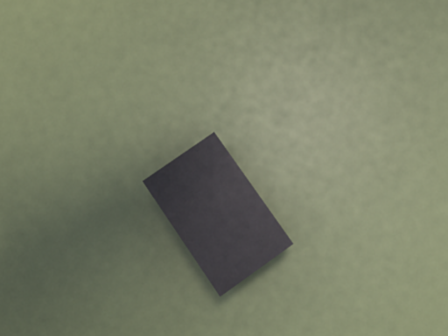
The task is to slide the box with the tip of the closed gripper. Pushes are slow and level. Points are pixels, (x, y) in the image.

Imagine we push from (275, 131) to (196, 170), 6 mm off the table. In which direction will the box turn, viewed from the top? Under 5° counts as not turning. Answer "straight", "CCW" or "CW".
CCW
